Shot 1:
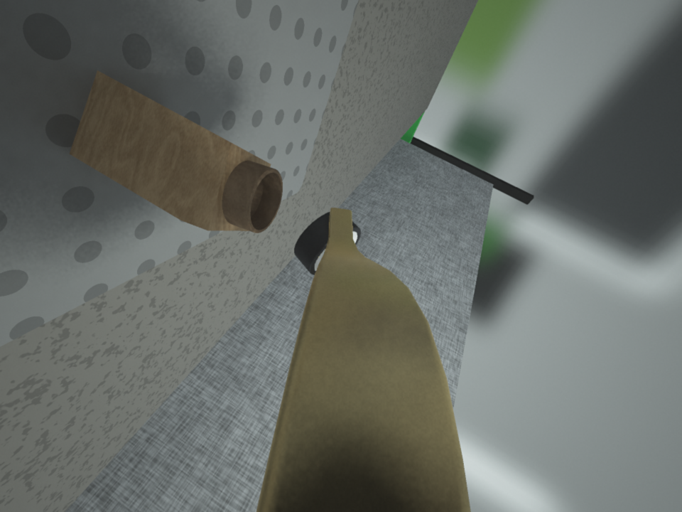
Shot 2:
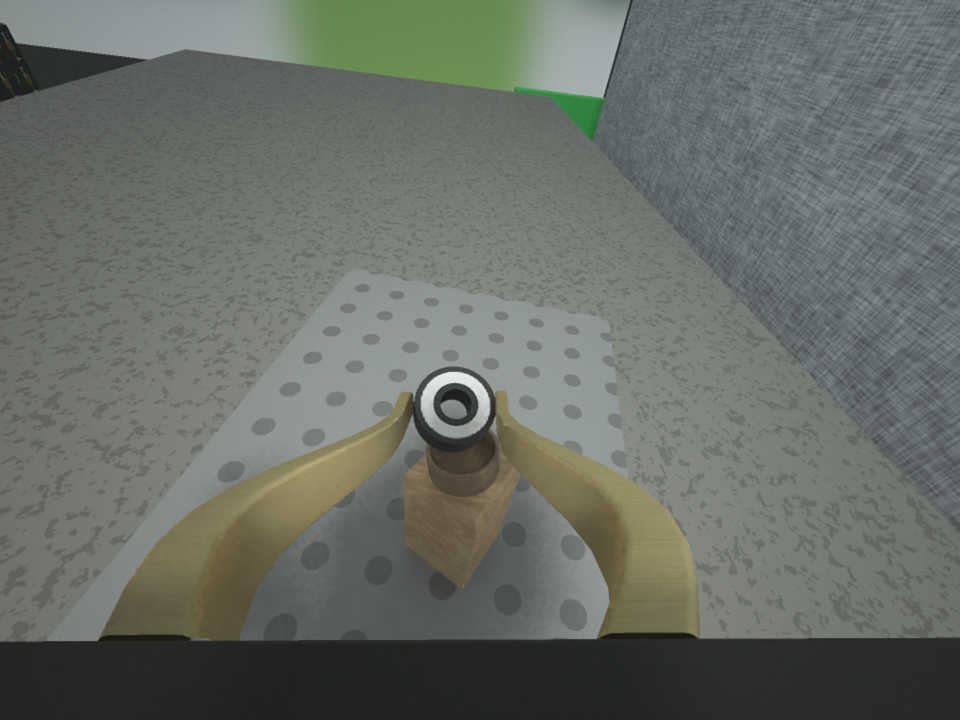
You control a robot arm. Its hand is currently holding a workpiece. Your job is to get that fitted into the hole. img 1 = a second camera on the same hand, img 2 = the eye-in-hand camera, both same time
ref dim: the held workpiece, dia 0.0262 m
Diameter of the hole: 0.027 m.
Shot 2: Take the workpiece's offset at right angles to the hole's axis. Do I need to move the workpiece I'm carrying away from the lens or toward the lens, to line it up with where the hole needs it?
I need to move it away from the lens.
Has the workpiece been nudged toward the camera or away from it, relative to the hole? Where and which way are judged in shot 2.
Toward it
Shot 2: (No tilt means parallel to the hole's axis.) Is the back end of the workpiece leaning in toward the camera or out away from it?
toward
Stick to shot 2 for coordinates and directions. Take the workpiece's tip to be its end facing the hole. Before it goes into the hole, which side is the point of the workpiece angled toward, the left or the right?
It's angled toward the left.
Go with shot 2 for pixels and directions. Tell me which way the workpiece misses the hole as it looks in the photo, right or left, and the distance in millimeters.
Left, 2.9 millimeters
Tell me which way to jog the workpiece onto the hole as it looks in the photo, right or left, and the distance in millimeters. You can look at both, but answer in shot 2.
Right, 2.9 millimeters
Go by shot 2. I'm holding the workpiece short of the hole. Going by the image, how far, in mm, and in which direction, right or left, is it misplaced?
2.9 mm, left
